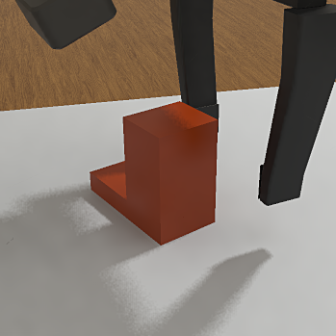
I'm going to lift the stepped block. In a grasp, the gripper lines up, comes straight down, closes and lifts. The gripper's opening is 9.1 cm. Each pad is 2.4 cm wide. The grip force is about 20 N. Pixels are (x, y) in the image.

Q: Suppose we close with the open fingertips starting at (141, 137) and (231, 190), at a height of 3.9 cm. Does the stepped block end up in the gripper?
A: Yes.
